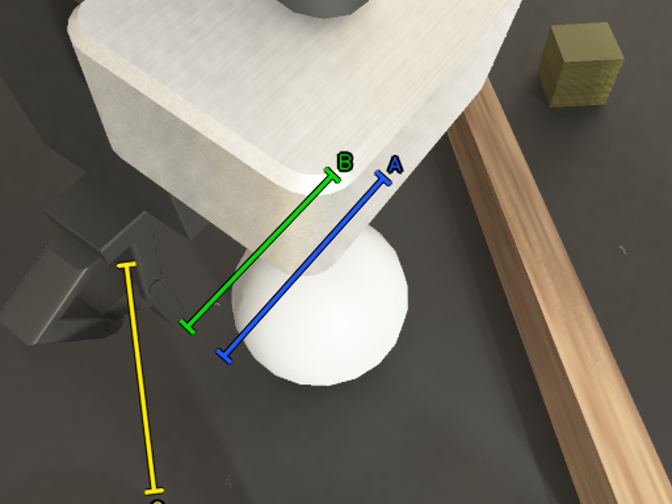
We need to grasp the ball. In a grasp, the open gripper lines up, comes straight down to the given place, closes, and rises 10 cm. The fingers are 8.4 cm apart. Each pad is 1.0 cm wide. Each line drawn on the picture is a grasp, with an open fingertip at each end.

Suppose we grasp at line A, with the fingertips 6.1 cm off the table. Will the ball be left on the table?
Yes.
